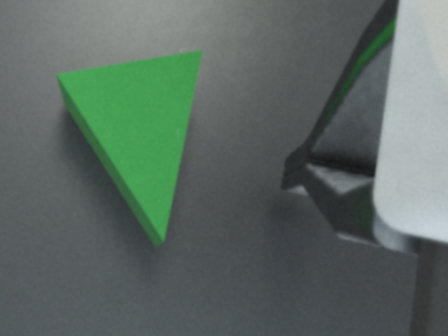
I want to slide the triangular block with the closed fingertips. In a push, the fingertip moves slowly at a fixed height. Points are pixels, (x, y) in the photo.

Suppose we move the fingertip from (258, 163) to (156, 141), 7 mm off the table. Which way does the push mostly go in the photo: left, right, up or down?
left

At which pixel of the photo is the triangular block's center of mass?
(138, 131)

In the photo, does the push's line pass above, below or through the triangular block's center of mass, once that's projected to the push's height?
Through it

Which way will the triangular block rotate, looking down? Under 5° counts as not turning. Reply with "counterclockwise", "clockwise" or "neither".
neither
